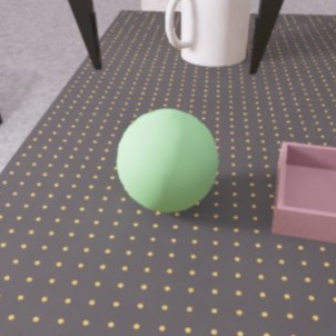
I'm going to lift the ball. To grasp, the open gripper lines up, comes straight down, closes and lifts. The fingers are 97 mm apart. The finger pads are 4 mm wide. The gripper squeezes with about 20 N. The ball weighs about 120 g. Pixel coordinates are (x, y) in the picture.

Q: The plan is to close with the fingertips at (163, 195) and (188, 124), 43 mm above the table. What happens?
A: It's held firmly, and lifts cleanly.
